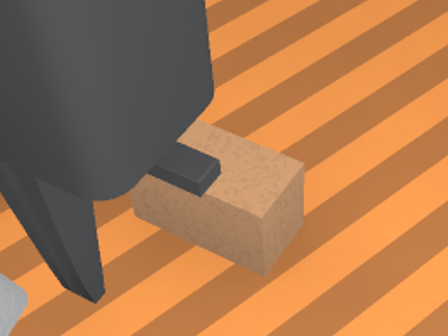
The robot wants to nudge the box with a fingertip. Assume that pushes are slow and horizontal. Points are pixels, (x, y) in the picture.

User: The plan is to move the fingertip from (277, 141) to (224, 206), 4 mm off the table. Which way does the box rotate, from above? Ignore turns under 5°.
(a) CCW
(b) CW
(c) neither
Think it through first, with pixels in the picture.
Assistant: In the picture, it goes mostly down.
The center of mass is at (215, 191). Projected to the push's height, it's at (218, 213).
The push's line passes through the center of mass.
Pushing down, through the center of mass, slides it with almost no turn.
Answer: c
